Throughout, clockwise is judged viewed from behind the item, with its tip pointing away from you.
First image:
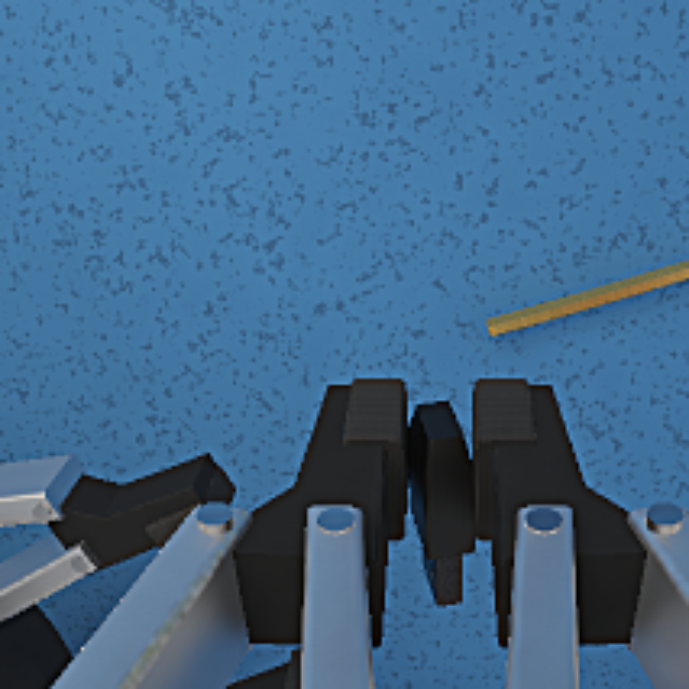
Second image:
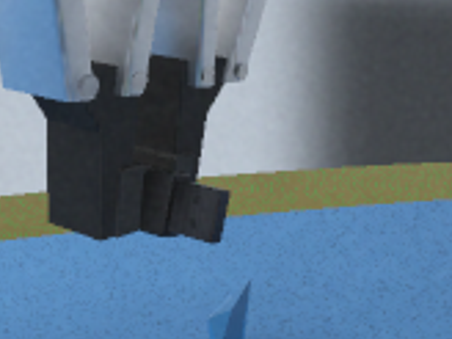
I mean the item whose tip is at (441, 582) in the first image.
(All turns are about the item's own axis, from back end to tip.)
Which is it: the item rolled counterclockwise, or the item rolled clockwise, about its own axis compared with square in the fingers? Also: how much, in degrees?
12.6 degrees counterclockwise
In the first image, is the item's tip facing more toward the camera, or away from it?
Away
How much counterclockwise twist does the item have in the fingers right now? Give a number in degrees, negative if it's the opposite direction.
+12.6
